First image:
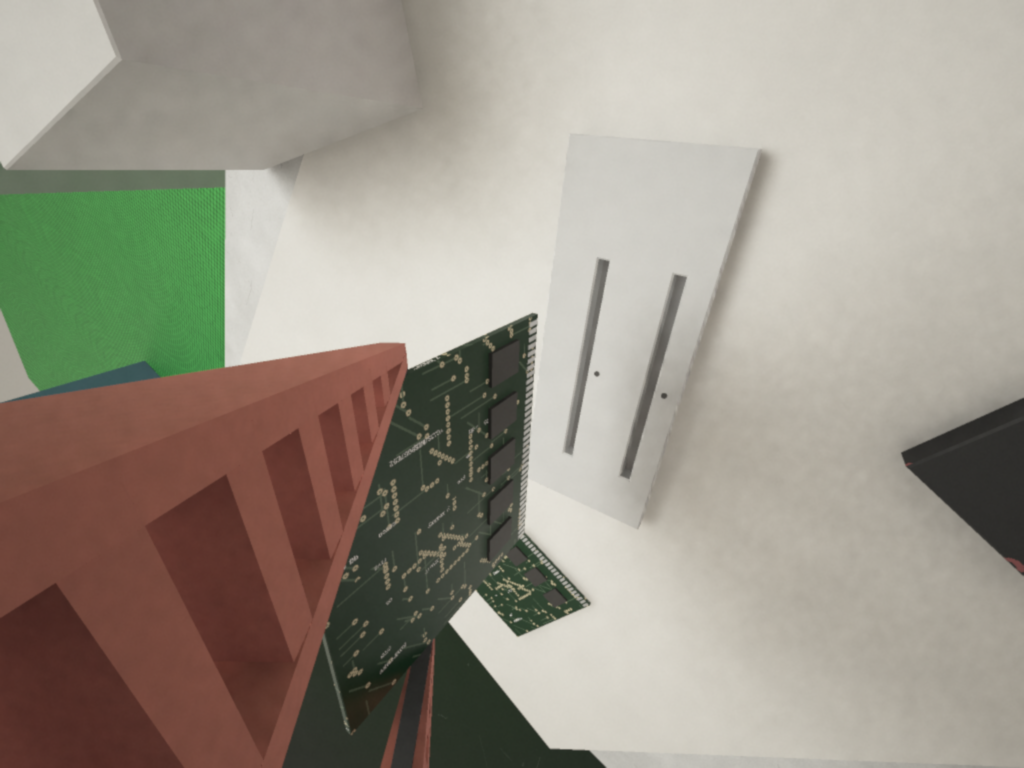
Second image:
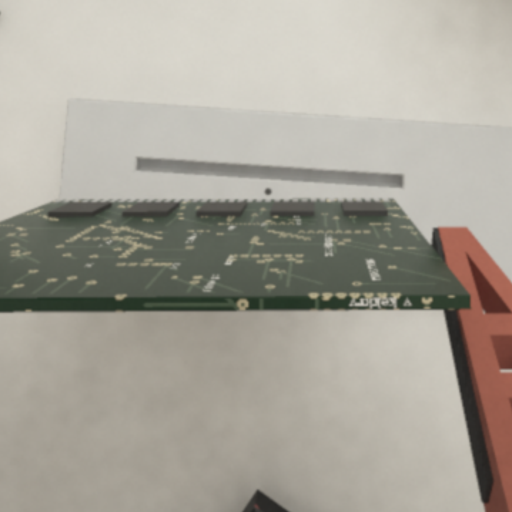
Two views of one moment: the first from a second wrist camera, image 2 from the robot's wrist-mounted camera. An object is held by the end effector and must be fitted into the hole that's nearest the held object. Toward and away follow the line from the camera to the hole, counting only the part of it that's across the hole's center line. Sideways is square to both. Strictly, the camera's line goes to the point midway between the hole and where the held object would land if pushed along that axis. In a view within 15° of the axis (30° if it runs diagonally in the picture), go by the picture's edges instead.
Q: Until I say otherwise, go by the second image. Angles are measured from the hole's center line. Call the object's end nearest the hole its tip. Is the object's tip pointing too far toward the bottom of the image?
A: Yes
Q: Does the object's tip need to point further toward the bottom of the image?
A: No
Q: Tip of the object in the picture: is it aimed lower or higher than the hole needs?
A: lower
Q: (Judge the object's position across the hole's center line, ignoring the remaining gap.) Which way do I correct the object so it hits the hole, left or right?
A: right
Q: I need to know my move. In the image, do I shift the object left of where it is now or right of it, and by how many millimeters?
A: Right of it, 6.3 mm
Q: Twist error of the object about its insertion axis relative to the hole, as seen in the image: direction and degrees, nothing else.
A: counterclockwise 4°
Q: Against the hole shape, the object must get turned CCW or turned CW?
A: CW
